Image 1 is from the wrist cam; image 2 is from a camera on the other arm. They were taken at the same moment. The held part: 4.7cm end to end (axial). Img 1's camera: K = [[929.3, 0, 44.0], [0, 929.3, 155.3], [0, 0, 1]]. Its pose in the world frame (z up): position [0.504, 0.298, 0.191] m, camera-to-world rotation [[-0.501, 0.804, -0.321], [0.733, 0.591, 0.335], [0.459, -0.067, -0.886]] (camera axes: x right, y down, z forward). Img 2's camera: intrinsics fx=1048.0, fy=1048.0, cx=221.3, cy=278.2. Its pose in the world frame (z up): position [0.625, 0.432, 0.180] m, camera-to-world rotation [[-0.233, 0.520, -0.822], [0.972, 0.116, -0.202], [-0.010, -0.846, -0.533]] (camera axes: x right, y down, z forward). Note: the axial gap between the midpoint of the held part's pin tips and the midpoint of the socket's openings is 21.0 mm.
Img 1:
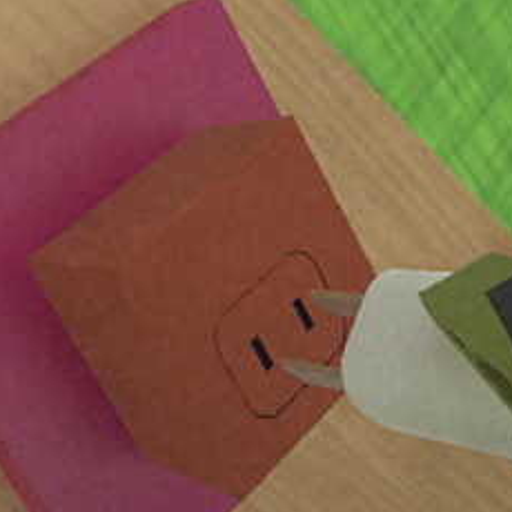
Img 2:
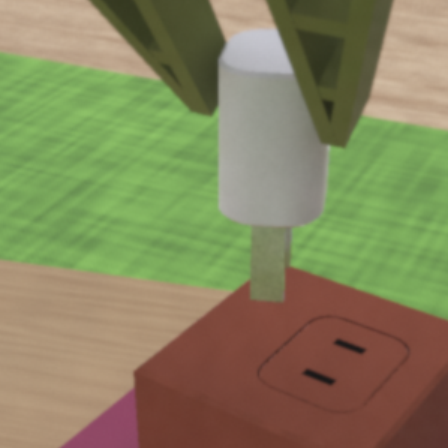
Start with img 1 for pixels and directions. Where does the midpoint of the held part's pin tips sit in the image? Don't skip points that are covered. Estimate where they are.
(306,335)

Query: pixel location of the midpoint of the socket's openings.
(283,333)

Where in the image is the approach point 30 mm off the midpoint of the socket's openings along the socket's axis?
(406,351)

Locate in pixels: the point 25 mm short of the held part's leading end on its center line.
(430,353)

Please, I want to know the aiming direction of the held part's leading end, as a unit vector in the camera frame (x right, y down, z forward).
[-0.47, 0.07, 0.88]

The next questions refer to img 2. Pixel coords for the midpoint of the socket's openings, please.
(334,361)

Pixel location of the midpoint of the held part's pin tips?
(270,282)

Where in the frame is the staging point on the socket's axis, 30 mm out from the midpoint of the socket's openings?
(342,235)

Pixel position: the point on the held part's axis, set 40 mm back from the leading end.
(276,87)

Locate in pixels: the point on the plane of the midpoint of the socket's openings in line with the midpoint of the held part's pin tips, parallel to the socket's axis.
(269,369)

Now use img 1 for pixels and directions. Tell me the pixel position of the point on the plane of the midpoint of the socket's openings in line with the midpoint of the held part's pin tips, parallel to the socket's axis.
(227,323)

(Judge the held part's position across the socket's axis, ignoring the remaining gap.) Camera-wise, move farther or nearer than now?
Farther

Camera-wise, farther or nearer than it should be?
Nearer

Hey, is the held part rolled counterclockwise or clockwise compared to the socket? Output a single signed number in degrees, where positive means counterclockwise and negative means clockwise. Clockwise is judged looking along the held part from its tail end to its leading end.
26.0

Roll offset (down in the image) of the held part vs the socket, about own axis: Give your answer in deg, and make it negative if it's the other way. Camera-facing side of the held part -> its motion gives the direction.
26.0

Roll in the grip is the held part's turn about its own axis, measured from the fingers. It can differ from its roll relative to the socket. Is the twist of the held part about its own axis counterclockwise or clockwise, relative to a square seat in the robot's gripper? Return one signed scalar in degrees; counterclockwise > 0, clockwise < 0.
21.9

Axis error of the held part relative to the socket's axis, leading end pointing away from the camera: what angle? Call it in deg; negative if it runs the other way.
-0.7

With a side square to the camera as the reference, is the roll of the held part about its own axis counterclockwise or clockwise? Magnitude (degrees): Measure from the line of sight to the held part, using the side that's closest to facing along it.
clockwise, 20.6 deg

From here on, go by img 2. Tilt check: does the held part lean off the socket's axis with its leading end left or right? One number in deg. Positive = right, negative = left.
-0.6
